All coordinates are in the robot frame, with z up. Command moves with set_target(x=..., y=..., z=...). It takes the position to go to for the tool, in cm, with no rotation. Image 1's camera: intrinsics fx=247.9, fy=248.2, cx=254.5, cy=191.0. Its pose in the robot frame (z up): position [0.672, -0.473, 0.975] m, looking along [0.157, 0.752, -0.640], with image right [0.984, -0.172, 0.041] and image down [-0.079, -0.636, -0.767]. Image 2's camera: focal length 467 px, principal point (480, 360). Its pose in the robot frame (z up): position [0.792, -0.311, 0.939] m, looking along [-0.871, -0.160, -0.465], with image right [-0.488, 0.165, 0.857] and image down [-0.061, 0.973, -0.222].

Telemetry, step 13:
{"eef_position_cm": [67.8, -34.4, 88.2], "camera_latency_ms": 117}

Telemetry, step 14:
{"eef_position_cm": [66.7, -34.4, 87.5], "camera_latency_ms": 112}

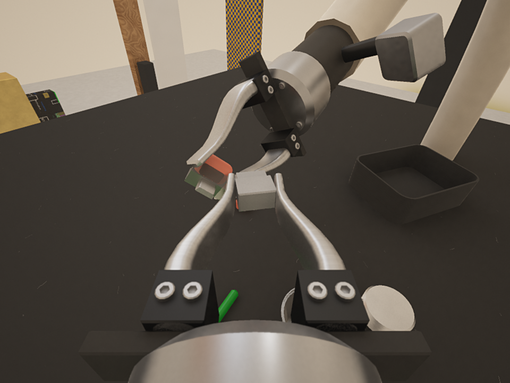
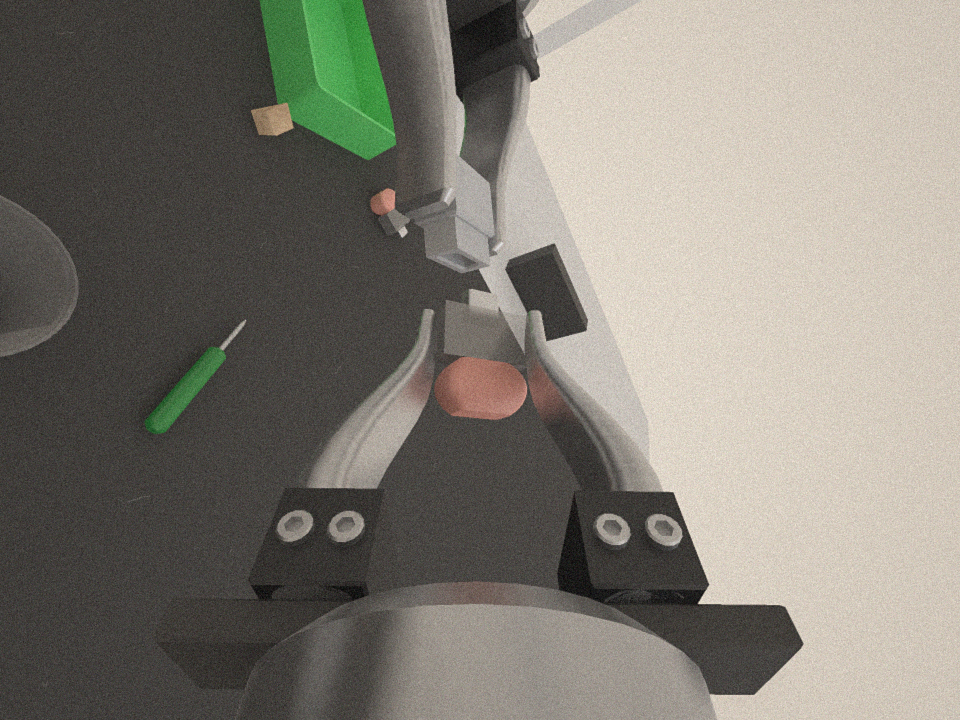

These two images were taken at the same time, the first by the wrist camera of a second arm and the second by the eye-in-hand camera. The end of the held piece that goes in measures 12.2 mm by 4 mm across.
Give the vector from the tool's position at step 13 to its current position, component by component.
[-1.1, 0.0, -0.7]

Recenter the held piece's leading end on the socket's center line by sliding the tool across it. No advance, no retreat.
set_target(x=69.5, y=-34.3, z=88.4)
